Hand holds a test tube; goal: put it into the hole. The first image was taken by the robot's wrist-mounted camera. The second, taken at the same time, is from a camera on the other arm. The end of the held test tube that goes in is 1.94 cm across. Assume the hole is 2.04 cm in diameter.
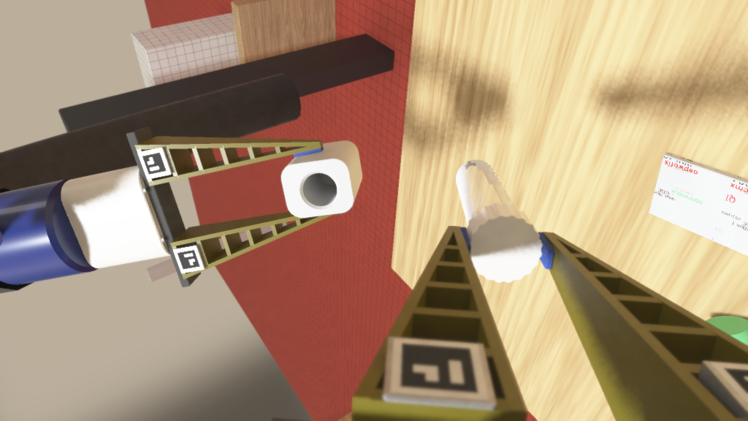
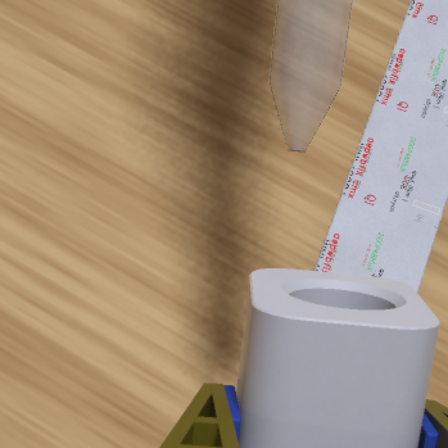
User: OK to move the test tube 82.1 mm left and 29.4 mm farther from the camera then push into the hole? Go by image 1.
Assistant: Yes. It's already straight, so go ahead.

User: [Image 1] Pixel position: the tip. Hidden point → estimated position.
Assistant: (471, 170)

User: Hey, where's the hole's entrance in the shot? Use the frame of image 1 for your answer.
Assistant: (319, 190)

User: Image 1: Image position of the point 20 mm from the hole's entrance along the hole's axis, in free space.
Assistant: (313, 200)

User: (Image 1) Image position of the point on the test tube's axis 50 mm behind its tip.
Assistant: (483, 198)

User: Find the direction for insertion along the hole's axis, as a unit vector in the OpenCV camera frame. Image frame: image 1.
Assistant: [0.07, -0.32, 0.94]

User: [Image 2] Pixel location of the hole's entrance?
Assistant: (342, 293)

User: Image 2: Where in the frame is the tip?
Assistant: (296, 150)

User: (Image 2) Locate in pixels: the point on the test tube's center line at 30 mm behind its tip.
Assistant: (310, 35)

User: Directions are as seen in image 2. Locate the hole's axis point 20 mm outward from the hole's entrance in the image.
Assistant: (358, 188)

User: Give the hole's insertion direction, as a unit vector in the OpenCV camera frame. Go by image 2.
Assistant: [-0.06, 0.94, 0.32]

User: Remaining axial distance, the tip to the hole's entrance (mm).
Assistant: 18.8 mm

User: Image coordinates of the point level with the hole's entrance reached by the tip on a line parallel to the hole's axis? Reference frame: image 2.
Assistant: (288, 218)

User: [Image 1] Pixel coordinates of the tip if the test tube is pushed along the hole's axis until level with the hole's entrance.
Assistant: (468, 161)
